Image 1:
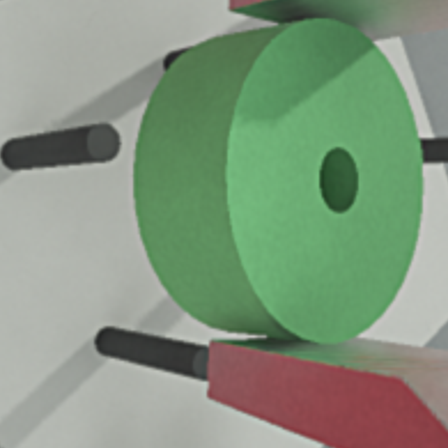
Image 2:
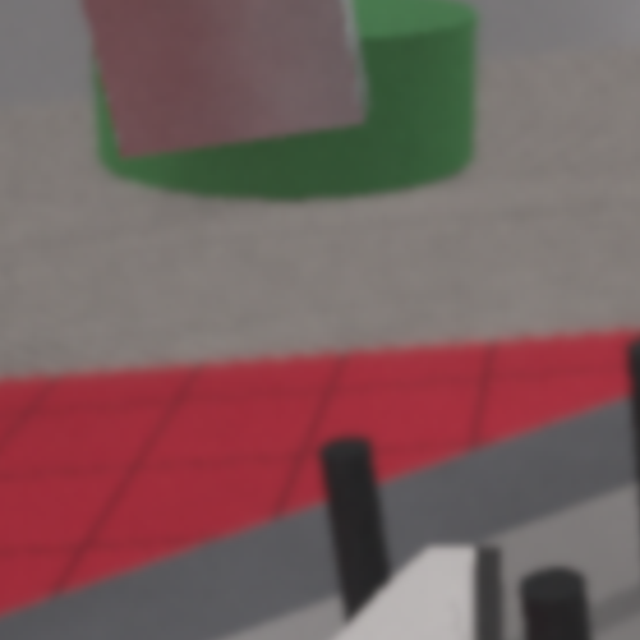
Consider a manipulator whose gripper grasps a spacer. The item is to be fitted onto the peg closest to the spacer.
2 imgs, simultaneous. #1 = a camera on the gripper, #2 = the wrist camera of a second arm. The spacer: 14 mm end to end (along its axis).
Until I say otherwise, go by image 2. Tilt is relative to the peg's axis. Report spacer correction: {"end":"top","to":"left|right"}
{"end":"top","to":"left"}

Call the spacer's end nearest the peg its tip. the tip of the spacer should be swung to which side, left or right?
right

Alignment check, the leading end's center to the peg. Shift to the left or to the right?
Right

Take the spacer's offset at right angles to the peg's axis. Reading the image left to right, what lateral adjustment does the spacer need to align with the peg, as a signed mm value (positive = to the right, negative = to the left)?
+1 mm

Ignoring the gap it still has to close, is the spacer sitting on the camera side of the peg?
Yes

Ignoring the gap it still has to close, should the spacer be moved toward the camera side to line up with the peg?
No
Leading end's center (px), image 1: (245,183)
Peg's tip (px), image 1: (104,142)
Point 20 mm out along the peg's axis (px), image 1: (177,133)
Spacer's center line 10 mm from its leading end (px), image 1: (308,181)
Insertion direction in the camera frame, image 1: [-0.68, -0.03, 0.73]
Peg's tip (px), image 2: (344,446)
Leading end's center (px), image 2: (288,154)
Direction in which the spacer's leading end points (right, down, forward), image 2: [-0.02, 0.94, 0.34]
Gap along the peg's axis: 0.035 m
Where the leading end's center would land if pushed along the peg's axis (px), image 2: (338,473)
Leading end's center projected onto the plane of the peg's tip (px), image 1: (101,189)

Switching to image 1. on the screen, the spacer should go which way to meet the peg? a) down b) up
b
